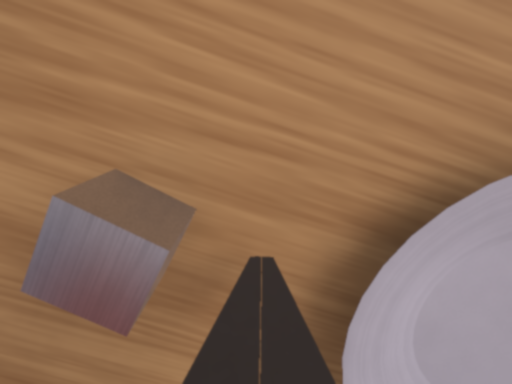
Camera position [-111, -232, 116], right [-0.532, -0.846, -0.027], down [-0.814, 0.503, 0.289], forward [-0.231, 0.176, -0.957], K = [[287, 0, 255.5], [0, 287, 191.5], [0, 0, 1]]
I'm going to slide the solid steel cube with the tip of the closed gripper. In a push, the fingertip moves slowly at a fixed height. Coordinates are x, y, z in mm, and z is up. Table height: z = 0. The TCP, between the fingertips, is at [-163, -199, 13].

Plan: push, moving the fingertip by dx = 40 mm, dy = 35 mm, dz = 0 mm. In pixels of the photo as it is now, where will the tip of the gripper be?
[132, 228]

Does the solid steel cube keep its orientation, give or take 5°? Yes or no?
No
